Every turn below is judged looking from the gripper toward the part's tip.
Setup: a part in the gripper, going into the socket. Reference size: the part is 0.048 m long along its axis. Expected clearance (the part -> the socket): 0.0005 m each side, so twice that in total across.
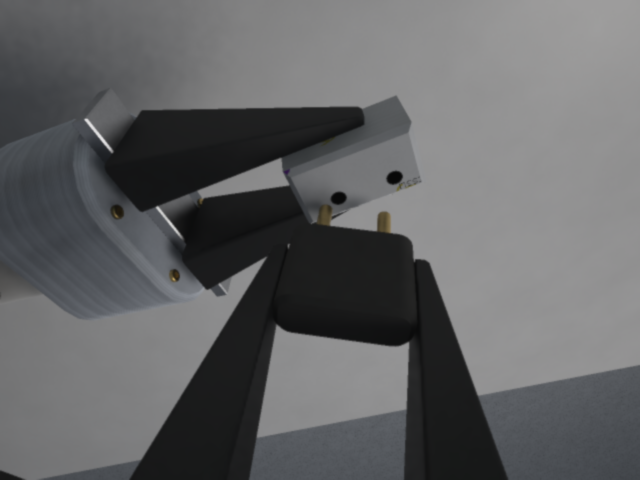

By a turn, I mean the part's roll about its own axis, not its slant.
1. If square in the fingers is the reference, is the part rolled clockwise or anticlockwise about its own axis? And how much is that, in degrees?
Clockwise, 1°
